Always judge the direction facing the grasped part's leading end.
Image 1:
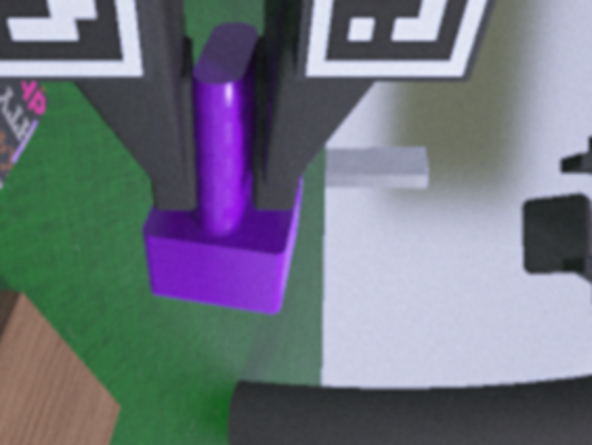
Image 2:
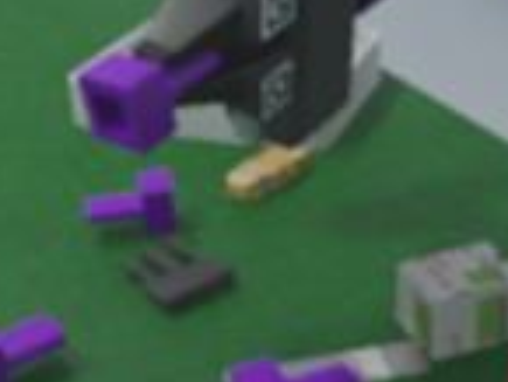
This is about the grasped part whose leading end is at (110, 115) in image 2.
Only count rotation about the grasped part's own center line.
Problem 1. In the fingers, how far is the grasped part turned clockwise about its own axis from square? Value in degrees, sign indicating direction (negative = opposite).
-12

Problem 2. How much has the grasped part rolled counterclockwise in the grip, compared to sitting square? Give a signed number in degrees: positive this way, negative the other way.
12
